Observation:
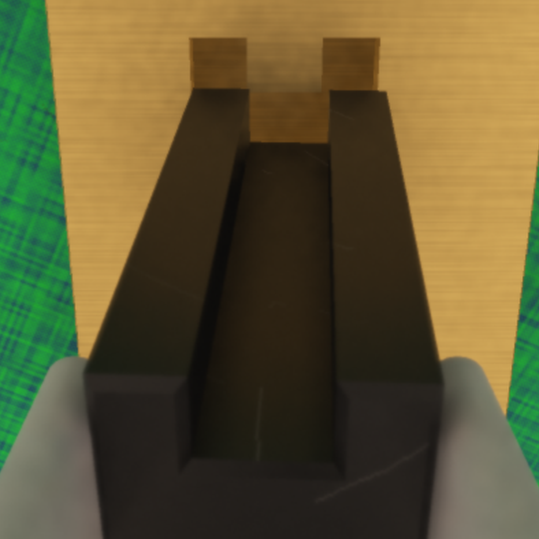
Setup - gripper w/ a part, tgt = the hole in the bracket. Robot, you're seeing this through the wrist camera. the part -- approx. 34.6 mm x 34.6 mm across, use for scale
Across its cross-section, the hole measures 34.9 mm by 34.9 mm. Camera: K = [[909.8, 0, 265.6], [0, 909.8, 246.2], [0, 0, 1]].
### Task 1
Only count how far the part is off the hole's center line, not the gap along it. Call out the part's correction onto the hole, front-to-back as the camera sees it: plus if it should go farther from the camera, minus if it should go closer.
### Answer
-7.5 mm
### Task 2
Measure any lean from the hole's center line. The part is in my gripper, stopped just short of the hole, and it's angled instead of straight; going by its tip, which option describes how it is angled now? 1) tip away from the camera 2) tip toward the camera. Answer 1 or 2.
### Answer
2
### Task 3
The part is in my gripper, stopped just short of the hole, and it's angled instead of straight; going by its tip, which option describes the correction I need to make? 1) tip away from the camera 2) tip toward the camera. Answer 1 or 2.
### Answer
1
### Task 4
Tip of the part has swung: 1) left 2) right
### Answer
2
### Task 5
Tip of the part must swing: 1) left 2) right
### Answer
1
